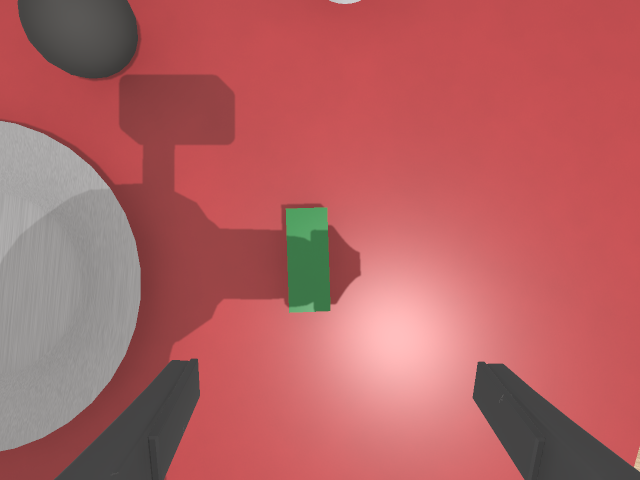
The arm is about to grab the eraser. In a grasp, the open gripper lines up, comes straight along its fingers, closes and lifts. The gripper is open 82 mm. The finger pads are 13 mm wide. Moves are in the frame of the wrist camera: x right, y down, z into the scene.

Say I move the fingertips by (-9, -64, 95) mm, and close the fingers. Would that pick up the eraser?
No.

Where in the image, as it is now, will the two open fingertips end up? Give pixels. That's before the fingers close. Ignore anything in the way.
(237, 195) and (388, 199)

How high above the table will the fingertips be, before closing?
17 mm

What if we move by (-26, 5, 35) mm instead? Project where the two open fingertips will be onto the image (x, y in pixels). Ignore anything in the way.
(161, 356) and (373, 359)

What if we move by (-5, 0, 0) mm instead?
(182, 377) and (457, 379)
